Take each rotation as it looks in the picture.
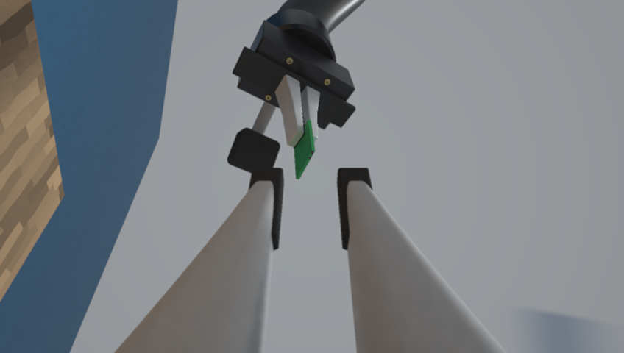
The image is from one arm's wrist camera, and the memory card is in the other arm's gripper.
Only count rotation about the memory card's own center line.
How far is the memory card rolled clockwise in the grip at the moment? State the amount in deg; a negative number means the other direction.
-8
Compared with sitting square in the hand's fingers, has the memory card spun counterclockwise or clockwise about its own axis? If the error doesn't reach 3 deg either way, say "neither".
Counterclockwise
